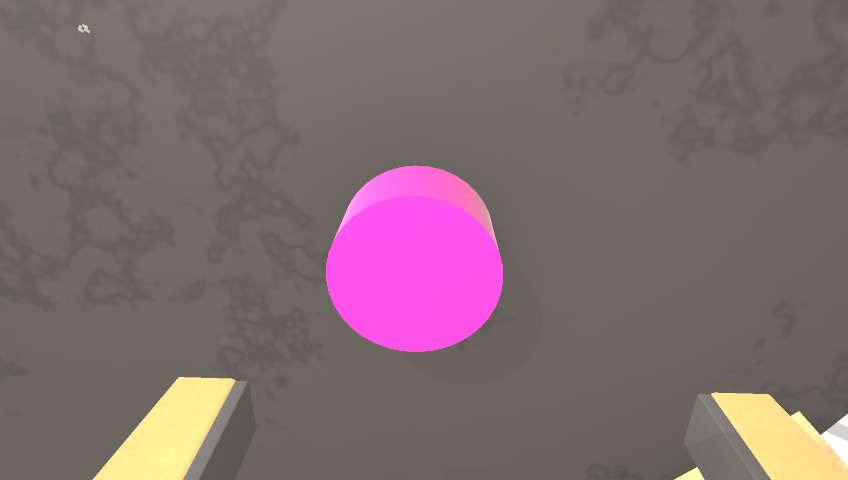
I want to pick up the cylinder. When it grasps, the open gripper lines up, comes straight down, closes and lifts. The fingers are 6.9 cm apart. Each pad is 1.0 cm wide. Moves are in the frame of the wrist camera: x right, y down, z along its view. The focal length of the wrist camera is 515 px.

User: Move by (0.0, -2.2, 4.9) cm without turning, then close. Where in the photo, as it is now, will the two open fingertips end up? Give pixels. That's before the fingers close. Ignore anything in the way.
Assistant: (318, 255) and (590, 262)

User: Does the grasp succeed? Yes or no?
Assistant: Yes
